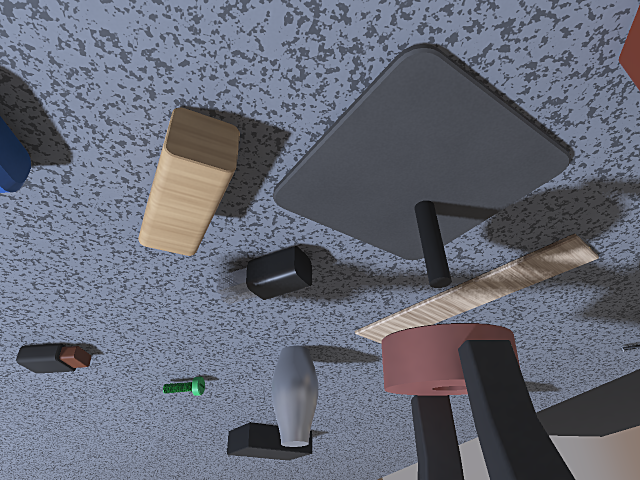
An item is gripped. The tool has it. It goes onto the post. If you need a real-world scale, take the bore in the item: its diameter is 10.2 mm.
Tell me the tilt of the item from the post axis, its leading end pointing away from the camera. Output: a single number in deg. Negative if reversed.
-9

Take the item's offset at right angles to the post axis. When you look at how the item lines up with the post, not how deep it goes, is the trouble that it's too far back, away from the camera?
Yes

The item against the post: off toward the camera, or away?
away

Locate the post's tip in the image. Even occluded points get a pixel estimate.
(440, 282)

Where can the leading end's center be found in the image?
(445, 338)

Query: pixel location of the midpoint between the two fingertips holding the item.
(452, 375)

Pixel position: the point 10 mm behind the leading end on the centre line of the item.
(449, 375)

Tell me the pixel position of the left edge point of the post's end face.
(429, 284)

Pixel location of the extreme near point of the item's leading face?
(440, 323)

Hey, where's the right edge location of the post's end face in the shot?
(451, 280)

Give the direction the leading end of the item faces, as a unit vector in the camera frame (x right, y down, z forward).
[-0.01, -0.91, 0.42]

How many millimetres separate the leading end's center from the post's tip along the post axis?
16.5 mm

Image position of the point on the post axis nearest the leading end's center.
(451, 335)

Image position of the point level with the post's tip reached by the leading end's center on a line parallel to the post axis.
(434, 286)
